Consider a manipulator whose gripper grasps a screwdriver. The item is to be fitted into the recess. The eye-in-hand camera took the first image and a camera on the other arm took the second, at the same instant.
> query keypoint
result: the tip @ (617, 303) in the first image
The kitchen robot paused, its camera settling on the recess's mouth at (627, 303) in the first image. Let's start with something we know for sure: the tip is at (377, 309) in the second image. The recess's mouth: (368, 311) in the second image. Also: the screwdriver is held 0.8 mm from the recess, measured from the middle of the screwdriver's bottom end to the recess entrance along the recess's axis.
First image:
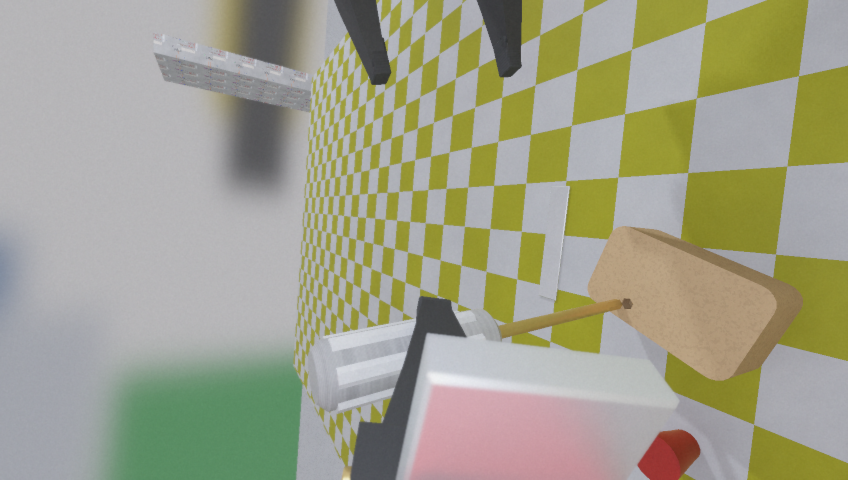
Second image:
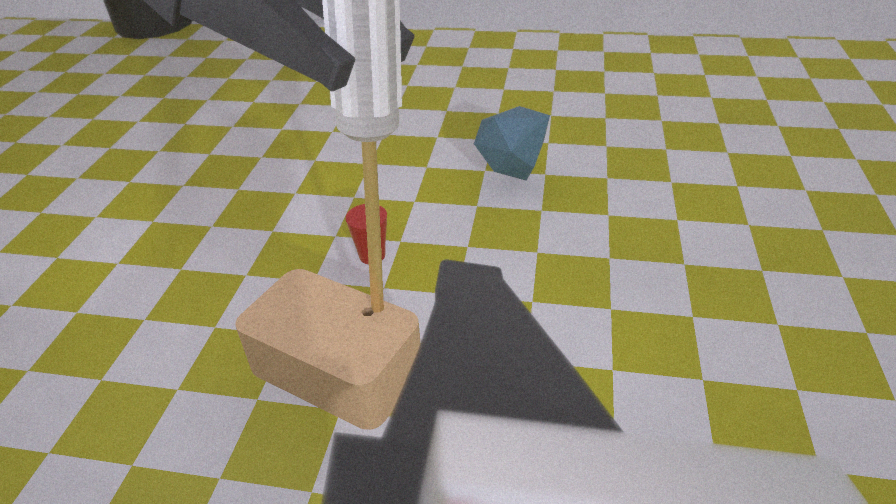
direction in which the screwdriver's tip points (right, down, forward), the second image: [-0.01, 0.84, 0.55]
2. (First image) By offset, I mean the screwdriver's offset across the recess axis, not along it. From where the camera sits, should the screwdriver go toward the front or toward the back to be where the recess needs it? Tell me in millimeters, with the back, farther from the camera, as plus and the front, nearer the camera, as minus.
-4.1 mm
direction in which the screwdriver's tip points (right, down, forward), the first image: [0.88, -0.07, 0.47]
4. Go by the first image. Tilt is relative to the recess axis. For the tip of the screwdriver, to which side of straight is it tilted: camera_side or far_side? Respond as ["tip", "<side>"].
["tip", "camera_side"]
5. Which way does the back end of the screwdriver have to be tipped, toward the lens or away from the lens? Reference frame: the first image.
Toward the lens
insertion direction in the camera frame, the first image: [0.86, 0.05, 0.51]
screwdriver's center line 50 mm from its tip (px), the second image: (372, 203)
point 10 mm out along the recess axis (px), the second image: (365, 293)
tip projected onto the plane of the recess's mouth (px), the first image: (618, 303)
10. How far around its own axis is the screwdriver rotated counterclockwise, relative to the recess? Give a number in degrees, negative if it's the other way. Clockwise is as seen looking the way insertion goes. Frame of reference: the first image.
-3
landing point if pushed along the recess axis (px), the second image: (377, 310)
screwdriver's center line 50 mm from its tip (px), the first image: (542, 321)
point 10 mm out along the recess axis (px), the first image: (614, 304)
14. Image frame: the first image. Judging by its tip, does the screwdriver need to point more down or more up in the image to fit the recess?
down
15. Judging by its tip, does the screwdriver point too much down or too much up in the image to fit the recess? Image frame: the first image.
up
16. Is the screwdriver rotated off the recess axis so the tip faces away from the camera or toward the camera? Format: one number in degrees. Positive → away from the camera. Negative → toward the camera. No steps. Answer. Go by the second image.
-6
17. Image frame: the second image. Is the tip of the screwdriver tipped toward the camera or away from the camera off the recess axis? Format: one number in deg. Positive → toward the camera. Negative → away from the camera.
6
